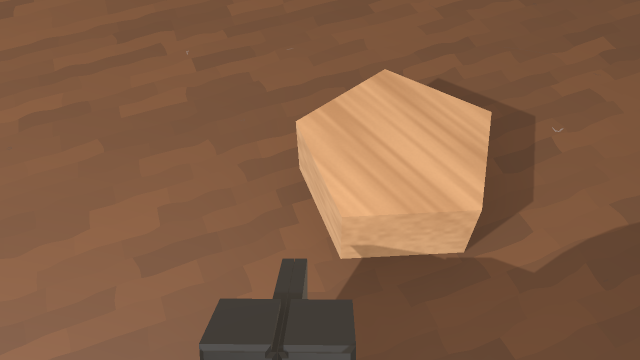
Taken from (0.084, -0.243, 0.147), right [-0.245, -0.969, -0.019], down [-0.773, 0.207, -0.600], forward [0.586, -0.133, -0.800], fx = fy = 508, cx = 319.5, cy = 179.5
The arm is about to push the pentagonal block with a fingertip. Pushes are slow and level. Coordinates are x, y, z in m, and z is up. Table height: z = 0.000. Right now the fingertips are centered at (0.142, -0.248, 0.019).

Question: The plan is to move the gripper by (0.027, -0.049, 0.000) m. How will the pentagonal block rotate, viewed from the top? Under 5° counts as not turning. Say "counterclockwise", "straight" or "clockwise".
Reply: counterclockwise

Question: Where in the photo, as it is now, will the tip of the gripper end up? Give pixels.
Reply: (430, 180)
